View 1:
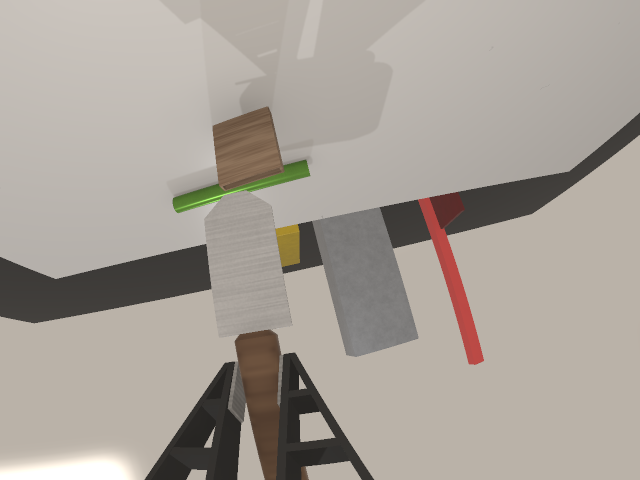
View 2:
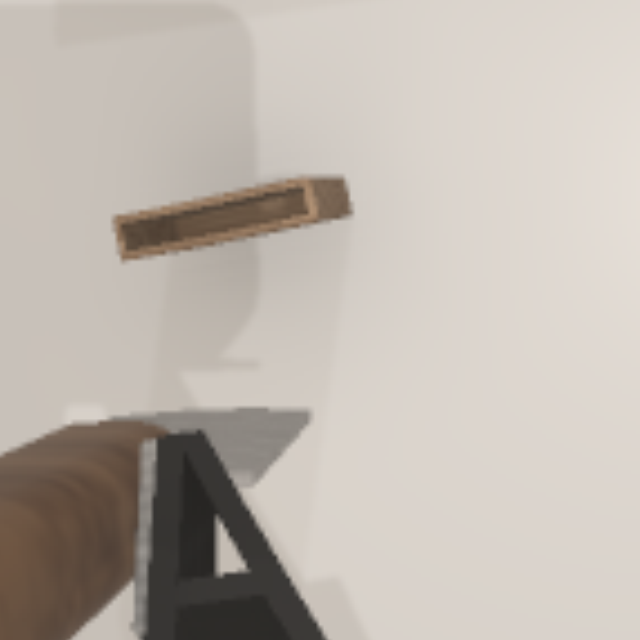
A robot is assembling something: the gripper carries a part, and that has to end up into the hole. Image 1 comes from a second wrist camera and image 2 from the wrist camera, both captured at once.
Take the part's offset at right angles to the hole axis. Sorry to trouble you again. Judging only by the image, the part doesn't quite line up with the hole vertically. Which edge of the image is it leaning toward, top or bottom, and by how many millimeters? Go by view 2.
Bottom, 25.3 mm
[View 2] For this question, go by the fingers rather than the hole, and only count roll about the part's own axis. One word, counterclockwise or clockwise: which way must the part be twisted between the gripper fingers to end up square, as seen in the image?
counterclockwise
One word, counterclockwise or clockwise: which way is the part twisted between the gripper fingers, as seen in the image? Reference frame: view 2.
clockwise
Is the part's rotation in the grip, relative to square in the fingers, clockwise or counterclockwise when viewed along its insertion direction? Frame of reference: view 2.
Clockwise
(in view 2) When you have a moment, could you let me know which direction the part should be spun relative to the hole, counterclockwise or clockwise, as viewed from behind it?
Counterclockwise
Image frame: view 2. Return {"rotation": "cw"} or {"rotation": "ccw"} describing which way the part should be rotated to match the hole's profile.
{"rotation": "ccw"}
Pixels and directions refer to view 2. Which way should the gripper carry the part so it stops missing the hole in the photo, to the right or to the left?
It should carry it to the left.
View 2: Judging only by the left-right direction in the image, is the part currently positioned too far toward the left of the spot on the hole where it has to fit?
No
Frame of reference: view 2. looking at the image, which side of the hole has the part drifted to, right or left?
right
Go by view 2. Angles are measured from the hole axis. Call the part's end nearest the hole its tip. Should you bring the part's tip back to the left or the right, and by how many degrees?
The right, 2°
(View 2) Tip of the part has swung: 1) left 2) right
1
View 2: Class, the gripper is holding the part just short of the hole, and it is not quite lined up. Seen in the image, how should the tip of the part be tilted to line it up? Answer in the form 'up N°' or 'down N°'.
up 2°
